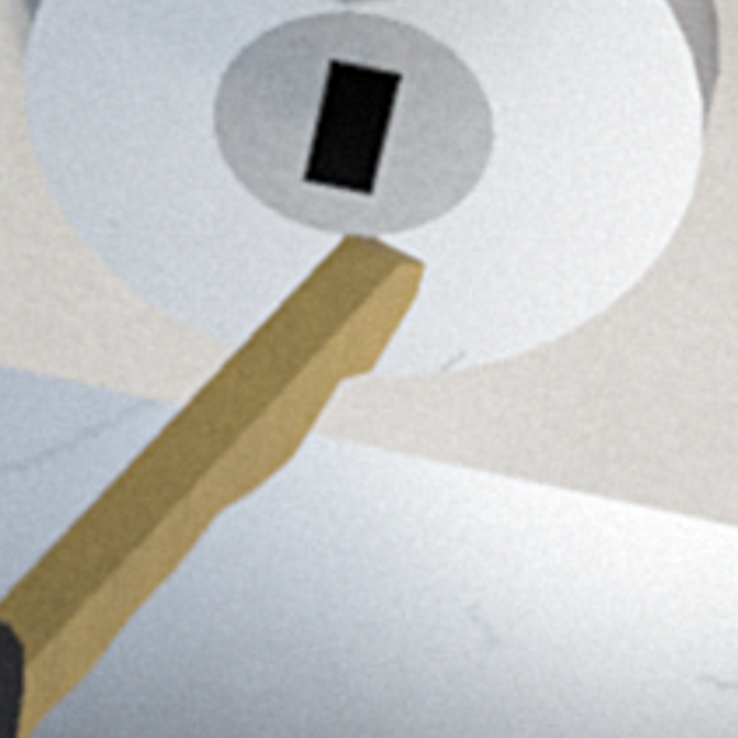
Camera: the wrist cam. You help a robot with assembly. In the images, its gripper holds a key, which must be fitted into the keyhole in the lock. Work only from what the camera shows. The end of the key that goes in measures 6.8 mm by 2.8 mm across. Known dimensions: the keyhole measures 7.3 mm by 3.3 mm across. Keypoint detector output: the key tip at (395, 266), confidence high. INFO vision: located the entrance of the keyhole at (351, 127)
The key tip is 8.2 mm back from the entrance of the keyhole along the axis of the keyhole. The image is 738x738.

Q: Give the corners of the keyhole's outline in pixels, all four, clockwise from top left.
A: (330, 57), (403, 72), (372, 195), (302, 180)
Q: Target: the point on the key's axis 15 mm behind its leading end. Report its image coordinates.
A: (207, 468)
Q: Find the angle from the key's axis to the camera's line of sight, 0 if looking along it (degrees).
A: 47.7
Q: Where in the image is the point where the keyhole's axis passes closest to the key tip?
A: (316, 250)
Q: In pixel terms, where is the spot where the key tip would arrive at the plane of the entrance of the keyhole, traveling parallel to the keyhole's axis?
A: (428, 142)
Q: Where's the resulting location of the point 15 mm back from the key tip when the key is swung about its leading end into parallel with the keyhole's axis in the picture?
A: (329, 512)
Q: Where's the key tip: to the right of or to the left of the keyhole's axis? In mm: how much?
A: 3 mm right
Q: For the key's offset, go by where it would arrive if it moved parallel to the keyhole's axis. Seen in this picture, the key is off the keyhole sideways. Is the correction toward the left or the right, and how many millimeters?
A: Toward the left, 3 mm
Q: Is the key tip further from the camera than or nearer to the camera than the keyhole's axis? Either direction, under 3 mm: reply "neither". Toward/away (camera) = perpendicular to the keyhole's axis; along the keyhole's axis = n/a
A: neither
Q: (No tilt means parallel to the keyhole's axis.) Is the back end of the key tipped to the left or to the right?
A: left
